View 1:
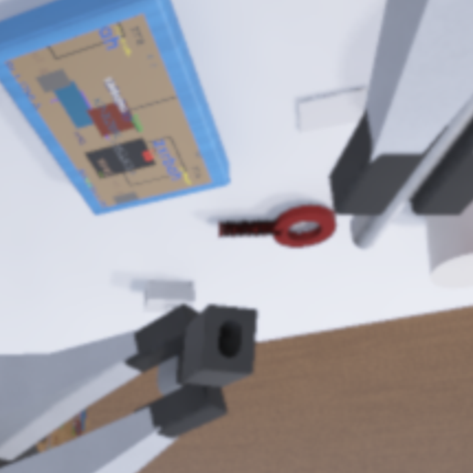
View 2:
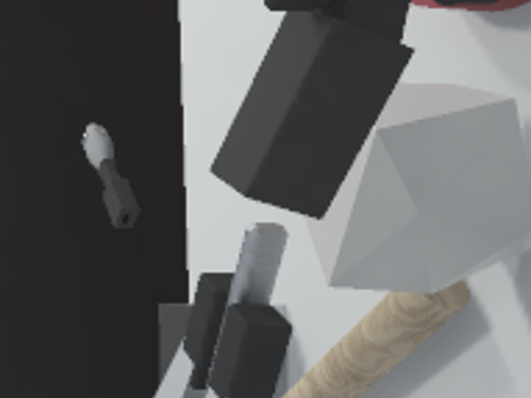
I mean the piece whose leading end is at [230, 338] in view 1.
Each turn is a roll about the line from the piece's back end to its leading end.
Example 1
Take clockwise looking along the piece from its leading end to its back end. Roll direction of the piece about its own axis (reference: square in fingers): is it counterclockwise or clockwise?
Clockwise
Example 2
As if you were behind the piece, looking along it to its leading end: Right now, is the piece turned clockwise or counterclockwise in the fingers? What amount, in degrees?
Counterclockwise, 15 degrees
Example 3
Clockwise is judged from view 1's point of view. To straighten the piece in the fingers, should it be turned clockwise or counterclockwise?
Counterclockwise
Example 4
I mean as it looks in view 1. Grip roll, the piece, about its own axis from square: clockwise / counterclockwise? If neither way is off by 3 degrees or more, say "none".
Clockwise
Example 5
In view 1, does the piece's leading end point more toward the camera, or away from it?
Toward
